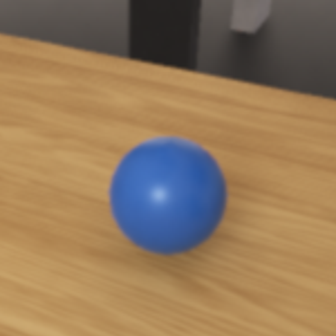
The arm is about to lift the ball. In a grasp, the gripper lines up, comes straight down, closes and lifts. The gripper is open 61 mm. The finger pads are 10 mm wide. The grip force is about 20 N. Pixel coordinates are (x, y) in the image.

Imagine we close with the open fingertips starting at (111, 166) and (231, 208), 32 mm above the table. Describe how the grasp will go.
It's held firmly, and lifts cleanly.
